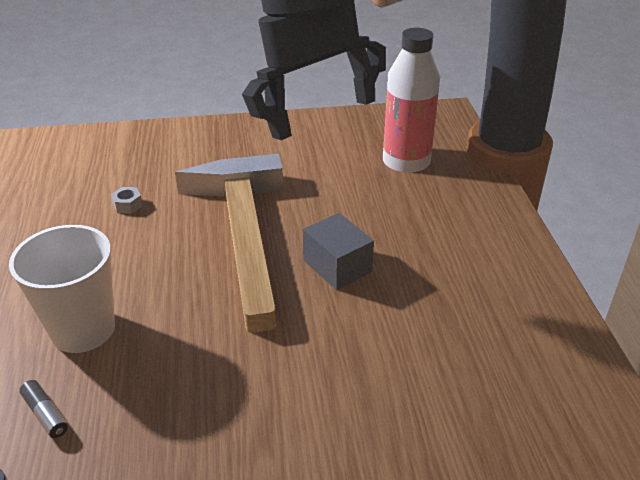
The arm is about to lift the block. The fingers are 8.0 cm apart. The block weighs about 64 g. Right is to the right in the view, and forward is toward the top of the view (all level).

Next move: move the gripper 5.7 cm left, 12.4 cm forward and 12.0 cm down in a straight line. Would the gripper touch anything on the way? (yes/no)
yes
